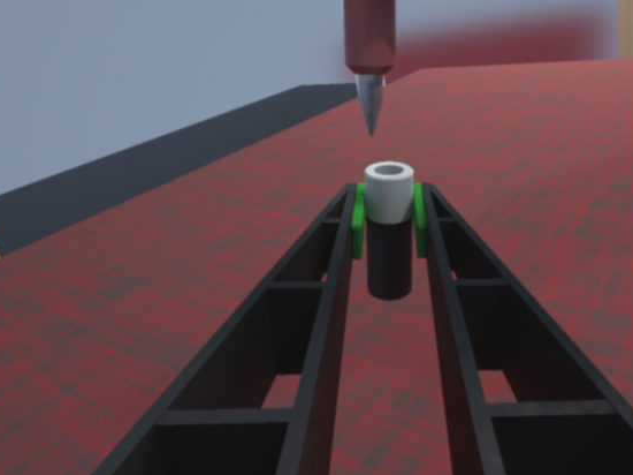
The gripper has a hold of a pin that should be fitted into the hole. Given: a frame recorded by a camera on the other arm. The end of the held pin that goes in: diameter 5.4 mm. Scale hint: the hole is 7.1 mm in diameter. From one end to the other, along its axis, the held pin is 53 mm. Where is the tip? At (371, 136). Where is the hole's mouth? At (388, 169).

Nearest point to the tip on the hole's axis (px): (388, 138)
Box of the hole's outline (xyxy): [373, 164, 404, 175]
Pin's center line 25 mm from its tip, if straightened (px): (369, 22)
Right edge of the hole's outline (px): (404, 169)
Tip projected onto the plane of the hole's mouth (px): (372, 167)
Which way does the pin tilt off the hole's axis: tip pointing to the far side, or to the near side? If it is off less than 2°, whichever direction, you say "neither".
Near side
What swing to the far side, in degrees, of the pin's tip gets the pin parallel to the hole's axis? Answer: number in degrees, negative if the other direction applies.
5
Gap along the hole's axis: 7 mm
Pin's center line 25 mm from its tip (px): (369, 21)
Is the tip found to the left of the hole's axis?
Yes
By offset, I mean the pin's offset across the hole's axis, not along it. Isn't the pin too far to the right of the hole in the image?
No
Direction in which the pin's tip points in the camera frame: [-0.01, 0.96, 0.29]
